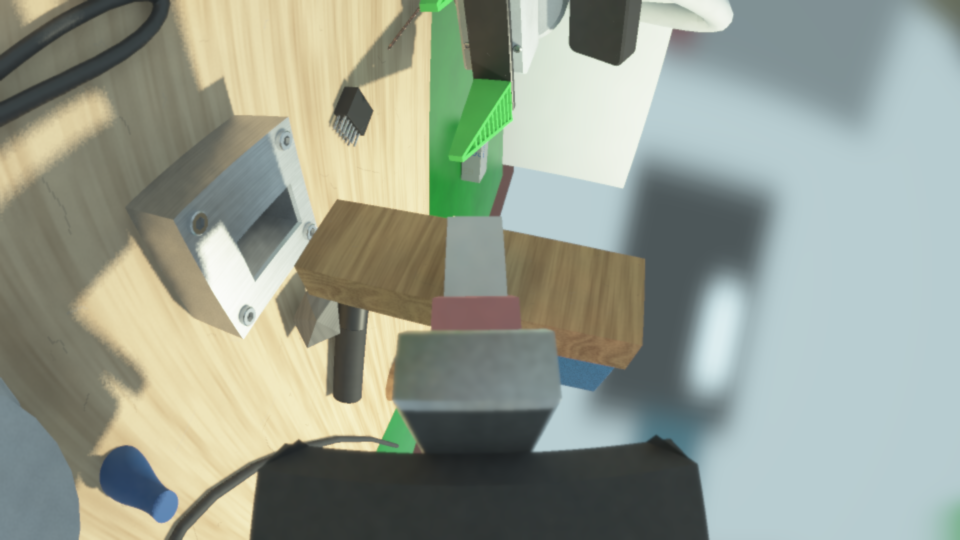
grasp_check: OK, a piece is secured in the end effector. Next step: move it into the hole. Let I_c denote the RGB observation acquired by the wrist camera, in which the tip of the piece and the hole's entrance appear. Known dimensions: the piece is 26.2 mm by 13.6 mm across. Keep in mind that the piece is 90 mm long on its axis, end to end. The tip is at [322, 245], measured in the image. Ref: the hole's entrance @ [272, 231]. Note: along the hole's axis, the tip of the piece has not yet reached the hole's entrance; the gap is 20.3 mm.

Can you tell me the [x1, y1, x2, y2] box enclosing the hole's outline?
[239, 187, 300, 278]

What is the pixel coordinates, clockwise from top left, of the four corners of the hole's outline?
[289, 187], [300, 222], [255, 278], [239, 243]

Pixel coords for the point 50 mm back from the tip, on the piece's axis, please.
[488, 282]

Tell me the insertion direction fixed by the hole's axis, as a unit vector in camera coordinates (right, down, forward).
[-0.97, -0.21, 0.15]

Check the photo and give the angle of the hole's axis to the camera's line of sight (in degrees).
52 degrees

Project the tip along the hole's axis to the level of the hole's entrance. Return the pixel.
[270, 234]

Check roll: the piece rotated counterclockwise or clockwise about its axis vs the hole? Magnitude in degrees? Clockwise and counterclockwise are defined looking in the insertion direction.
counterclockwise, 6 degrees

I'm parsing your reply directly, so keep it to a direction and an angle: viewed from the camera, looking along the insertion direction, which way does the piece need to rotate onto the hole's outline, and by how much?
clockwise 6°

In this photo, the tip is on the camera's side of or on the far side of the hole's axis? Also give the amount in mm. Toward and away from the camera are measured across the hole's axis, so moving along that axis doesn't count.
camera's side, 0.5 mm

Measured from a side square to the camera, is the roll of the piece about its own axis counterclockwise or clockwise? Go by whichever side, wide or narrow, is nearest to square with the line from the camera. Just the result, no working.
clockwise

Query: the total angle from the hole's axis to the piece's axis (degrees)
0 degrees
